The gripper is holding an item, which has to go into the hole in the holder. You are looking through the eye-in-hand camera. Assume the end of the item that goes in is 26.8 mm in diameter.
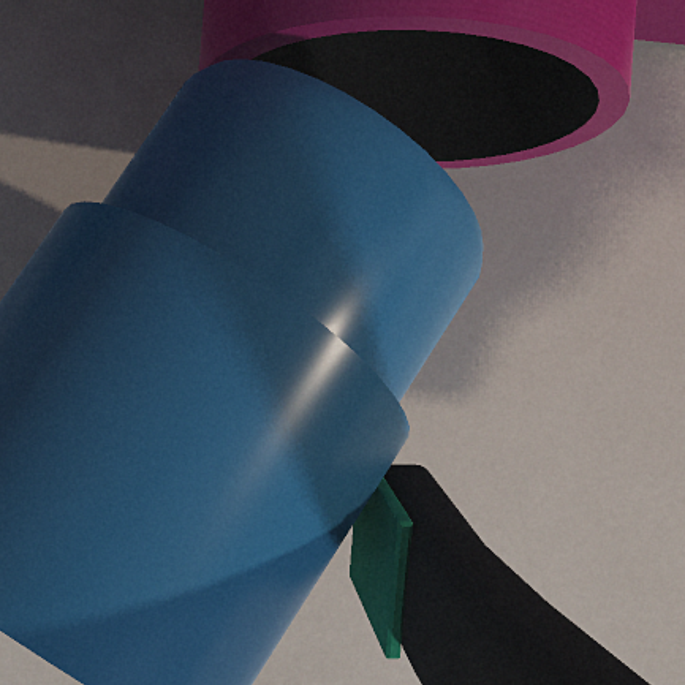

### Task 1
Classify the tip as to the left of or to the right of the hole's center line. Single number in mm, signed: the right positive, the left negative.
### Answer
-5.1

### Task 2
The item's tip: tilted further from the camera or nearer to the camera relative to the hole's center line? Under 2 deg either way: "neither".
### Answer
further

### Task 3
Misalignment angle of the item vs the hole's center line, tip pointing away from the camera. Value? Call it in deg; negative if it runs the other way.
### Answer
10
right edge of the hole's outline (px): (595, 112)
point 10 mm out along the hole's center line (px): (397, 229)

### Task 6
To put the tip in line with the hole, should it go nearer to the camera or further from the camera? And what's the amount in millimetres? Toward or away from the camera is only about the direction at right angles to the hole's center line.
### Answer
3.7 mm further
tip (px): (335, 176)
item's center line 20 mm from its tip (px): (194, 389)
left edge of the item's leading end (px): (198, 101)
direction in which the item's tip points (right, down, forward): [0.54, -0.83, 0.13]
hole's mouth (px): (406, 105)
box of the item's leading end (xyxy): [197, 59, 482, 276]
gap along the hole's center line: 7.0 mm

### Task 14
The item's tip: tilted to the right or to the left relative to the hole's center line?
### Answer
right

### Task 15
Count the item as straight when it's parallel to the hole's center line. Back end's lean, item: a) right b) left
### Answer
b
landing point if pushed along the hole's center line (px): (342, 86)
